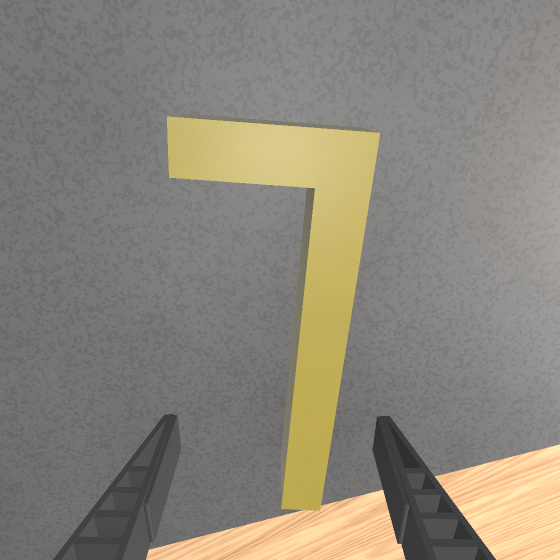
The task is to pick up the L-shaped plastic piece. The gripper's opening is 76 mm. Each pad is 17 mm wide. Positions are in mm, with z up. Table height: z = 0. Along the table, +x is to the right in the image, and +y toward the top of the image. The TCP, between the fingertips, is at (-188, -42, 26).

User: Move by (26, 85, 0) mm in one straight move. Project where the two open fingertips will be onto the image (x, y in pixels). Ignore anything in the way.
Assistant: (237, 217) and (484, 219)

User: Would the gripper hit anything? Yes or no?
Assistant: No
